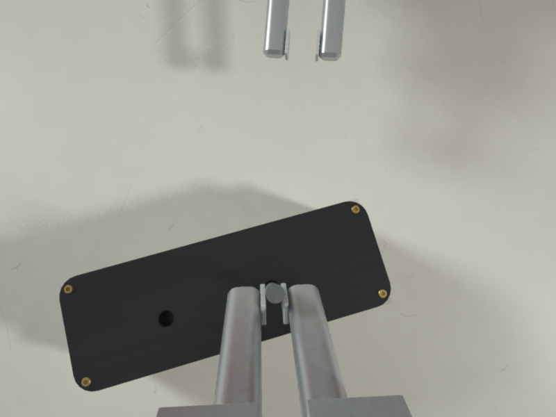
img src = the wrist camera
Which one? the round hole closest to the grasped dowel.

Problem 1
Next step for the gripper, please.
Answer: It's lined up and straight, so slide it straight in.

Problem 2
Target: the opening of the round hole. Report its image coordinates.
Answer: (271, 288)

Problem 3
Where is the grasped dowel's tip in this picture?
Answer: (272, 289)

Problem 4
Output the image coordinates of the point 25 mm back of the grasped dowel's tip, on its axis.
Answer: (273, 291)

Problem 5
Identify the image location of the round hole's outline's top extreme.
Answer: (271, 280)

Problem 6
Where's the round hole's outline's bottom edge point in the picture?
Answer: (271, 295)

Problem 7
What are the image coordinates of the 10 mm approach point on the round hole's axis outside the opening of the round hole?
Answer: (271, 288)

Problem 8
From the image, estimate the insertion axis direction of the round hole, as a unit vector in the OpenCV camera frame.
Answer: [-0.03, 0.17, 0.98]

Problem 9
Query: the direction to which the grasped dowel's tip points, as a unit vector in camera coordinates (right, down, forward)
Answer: [-0.04, 0.17, 0.98]

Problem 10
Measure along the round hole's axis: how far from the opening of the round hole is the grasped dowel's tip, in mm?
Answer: Can't tell exactly when looking along the axis: probably 0 to 20 mm. A look from the side would help.

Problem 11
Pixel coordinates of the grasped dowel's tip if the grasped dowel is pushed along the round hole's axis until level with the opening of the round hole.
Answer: (271, 288)

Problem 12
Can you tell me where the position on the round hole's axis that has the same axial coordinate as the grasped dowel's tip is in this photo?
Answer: (272, 288)

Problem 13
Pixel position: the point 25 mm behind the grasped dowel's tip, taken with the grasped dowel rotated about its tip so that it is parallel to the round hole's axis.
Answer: (273, 291)

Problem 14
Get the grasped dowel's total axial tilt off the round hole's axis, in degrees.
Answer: 0°
